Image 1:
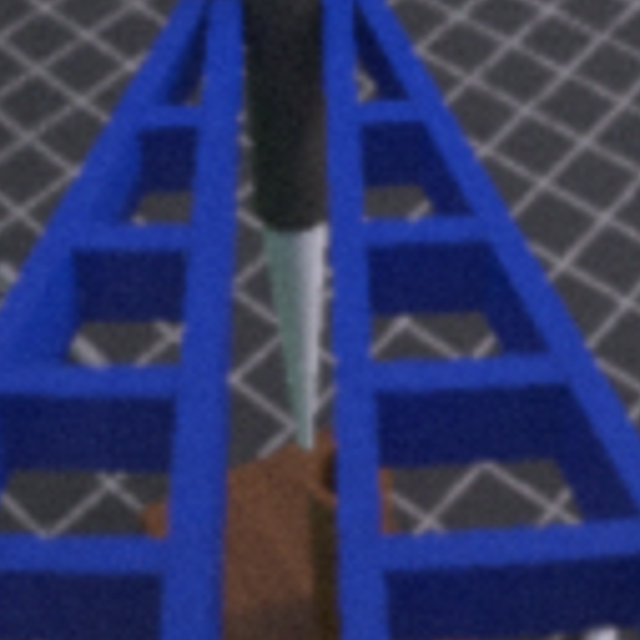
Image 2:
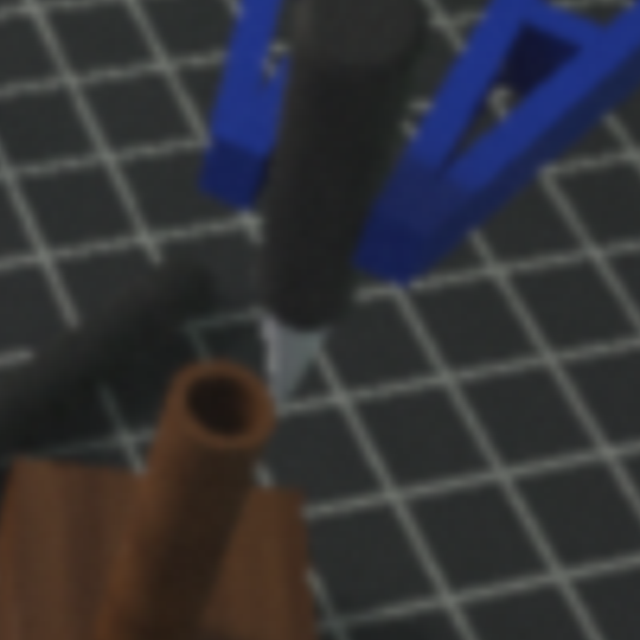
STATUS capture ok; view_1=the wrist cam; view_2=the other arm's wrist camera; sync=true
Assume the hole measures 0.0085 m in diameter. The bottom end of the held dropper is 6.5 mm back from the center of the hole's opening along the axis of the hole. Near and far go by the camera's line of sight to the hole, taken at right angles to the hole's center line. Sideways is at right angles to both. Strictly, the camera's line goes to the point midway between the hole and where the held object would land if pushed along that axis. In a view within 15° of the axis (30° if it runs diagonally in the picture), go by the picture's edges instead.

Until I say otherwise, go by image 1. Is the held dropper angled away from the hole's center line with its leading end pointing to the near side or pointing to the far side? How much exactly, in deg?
22 degrees to the near side

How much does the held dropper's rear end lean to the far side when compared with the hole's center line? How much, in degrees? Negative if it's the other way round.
22
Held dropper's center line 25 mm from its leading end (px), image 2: [296, 320]

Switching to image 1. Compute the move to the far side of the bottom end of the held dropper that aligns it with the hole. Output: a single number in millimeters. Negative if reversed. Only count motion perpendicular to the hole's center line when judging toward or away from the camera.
-0.5
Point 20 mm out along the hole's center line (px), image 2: [262, 291]
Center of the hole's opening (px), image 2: [223, 404]
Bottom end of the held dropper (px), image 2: [280, 395]
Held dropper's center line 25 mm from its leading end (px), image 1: [296, 288]
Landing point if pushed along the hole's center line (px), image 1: [307, 470]
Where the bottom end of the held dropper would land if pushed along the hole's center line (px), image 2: [267, 431]
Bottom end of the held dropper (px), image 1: [305, 446]
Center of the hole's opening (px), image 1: [347, 471]
